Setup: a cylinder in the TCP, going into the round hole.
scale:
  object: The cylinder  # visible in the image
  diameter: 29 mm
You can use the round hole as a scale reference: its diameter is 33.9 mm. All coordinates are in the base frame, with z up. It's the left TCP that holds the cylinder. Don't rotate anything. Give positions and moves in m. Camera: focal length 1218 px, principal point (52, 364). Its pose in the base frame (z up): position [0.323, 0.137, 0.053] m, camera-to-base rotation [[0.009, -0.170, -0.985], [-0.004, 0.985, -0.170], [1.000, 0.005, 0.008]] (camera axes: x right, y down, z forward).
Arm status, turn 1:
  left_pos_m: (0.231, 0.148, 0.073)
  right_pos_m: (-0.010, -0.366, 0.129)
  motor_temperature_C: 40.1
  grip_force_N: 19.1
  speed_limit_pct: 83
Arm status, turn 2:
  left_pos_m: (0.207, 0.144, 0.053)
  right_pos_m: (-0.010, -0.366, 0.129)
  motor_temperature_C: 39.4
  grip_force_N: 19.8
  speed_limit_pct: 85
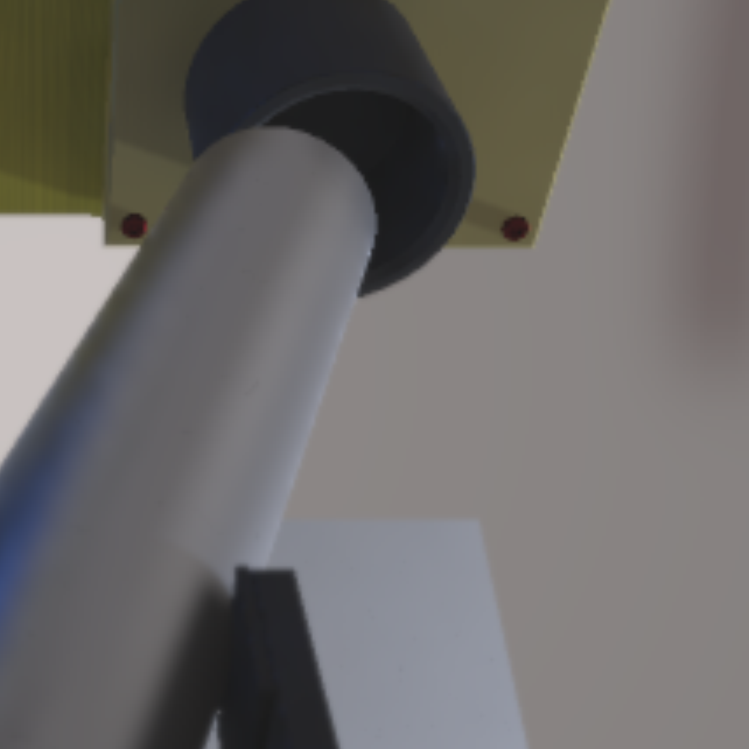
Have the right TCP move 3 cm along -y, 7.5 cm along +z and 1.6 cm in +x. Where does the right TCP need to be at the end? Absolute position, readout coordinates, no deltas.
(0.006, -0.396, 0.204)

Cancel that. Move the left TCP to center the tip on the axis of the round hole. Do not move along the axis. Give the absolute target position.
(0.205, 0.145, 0.065)
